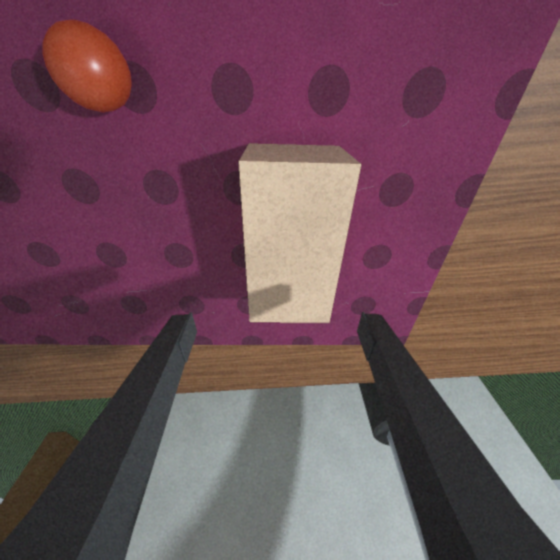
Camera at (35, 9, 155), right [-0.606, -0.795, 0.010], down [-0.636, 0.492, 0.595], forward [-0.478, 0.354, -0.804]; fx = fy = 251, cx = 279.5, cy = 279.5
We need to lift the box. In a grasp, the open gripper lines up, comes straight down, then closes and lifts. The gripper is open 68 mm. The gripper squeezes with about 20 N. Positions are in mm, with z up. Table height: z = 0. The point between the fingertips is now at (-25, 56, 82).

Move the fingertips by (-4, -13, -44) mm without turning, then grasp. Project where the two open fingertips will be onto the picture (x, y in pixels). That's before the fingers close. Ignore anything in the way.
(237, 257) and (362, 257)

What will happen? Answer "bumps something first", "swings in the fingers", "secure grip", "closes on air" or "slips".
secure grip

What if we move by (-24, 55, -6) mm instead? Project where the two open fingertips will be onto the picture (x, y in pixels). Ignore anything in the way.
(164, 380) and (286, 379)

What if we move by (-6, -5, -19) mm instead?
(221, 295) and (362, 295)

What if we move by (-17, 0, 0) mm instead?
(224, 343) and (376, 342)

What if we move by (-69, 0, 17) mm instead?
(293, 425) and (431, 424)
